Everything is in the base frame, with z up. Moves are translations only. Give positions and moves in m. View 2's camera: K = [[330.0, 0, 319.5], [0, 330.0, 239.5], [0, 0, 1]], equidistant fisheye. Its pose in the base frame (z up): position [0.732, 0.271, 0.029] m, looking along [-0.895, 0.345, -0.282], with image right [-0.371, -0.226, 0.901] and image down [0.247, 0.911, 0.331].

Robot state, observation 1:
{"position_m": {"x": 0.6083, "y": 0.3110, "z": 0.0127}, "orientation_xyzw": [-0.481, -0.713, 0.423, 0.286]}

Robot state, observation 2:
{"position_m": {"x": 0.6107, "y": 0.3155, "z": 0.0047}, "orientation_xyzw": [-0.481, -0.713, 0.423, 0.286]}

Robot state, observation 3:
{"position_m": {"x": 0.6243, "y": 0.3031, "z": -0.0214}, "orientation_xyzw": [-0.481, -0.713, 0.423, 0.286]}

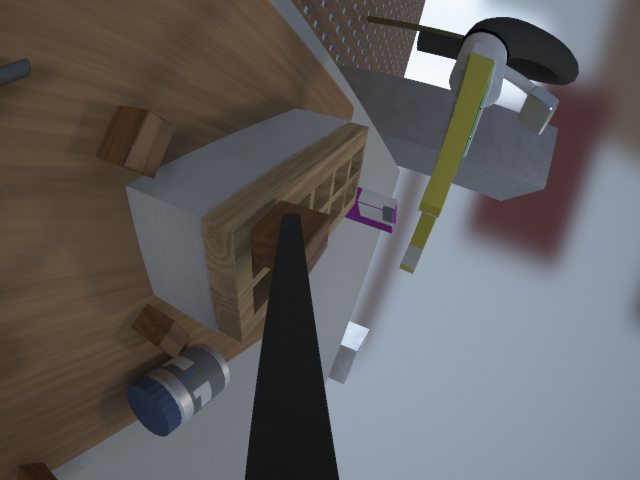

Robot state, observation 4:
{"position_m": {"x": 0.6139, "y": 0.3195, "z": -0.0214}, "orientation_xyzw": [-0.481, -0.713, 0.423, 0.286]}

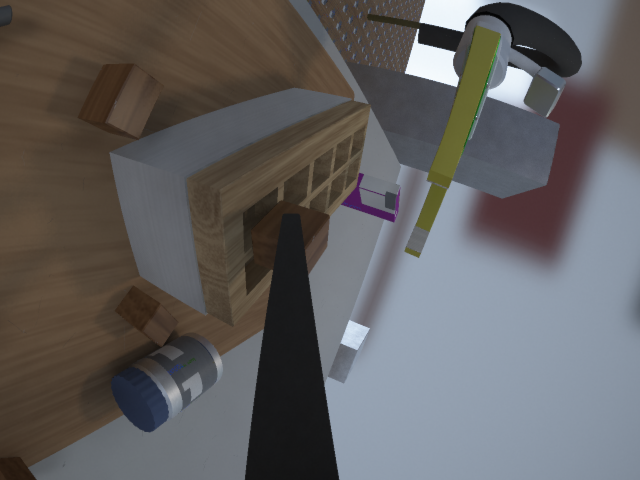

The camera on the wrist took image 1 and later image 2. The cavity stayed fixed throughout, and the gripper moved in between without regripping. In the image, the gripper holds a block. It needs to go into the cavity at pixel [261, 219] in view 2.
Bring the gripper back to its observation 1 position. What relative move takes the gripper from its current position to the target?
{"x": -0.0056, "y": -0.0085, "z": 0.0341}
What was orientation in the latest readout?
[-0.481, -0.713, 0.423, 0.286]
